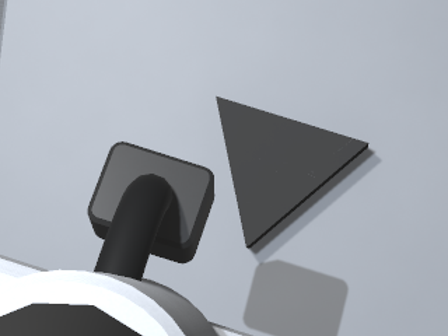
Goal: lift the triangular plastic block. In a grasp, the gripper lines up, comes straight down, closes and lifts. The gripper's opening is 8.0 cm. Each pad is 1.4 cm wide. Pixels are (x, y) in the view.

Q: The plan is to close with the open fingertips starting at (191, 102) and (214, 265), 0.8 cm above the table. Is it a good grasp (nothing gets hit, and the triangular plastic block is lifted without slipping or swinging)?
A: No
